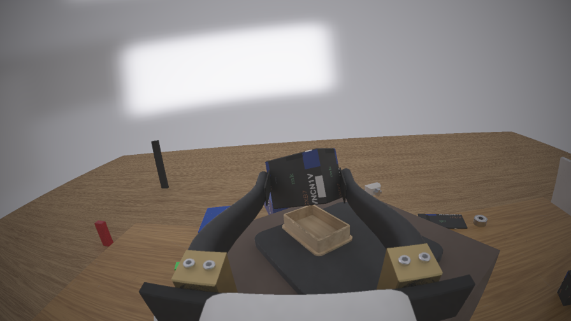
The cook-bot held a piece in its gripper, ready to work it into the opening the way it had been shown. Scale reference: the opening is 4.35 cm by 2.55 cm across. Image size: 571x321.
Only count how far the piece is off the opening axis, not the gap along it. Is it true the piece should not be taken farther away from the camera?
No
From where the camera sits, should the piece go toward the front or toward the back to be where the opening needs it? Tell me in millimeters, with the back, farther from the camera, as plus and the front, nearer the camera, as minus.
+9.7 mm
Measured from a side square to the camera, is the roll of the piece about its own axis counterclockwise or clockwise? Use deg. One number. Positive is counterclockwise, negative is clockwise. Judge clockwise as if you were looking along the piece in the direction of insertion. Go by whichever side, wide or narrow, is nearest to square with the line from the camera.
-34
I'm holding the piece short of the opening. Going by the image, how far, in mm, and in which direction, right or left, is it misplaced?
3.9 mm, left
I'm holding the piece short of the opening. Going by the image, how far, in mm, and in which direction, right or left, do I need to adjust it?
3.9 mm, right
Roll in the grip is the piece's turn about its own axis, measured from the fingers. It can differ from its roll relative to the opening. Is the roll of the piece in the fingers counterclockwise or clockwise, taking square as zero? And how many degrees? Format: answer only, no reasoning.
Clockwise, 34°
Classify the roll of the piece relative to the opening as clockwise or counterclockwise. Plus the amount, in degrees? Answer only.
Counterclockwise, 25°
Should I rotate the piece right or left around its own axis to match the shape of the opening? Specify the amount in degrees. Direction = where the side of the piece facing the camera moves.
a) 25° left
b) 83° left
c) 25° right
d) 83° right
a
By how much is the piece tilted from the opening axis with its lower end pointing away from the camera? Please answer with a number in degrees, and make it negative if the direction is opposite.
-21
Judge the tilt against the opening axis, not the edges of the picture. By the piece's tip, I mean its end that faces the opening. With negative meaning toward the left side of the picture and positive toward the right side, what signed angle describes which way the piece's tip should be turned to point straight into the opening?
-7°
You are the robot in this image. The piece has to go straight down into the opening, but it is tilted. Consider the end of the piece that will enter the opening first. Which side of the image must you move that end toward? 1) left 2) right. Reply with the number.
1
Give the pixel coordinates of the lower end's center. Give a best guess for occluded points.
(308, 203)
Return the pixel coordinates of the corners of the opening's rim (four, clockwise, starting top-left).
(285, 214), (312, 204), (347, 225), (318, 238)
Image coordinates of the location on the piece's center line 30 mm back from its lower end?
(300, 159)
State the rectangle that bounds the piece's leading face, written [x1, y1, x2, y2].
[274, 197, 342, 209]
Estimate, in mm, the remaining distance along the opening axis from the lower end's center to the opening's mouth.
18.6 mm
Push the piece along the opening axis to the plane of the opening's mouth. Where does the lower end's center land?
(309, 227)
